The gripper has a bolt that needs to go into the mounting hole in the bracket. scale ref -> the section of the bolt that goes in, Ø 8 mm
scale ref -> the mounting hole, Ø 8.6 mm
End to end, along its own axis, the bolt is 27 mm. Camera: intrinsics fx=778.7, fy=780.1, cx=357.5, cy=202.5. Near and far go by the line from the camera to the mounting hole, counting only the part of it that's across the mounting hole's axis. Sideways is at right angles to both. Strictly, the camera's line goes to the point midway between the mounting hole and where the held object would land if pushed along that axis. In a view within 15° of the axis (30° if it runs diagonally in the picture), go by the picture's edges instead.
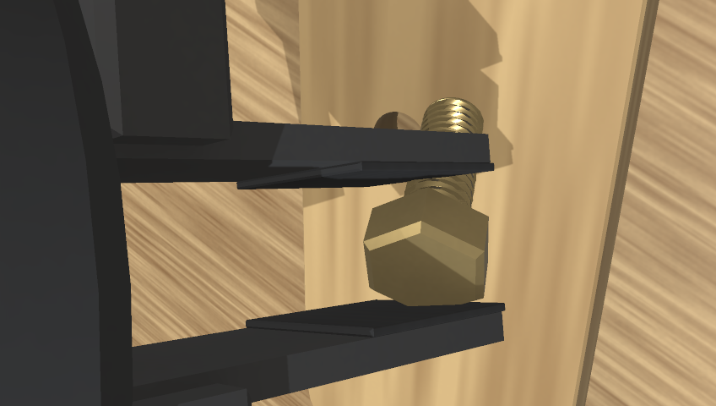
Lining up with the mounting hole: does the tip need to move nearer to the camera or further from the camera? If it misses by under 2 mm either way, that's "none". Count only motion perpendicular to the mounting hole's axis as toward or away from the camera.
further

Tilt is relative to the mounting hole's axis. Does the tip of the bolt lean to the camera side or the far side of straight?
It leans to the far side, by 3°.

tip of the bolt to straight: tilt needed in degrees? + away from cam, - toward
-3°

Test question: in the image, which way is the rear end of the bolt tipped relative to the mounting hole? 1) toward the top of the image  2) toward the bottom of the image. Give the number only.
2
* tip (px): (453, 120)
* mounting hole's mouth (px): (398, 141)
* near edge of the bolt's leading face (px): (475, 105)
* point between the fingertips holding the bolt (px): (431, 240)
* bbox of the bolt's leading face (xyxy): [423, 96, 483, 144]
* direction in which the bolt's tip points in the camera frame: [0.20, -0.68, 0.71]
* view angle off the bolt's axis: 37°
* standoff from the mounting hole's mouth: 3 mm
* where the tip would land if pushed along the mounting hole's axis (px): (464, 113)
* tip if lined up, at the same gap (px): (386, 148)
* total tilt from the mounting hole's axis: 26°
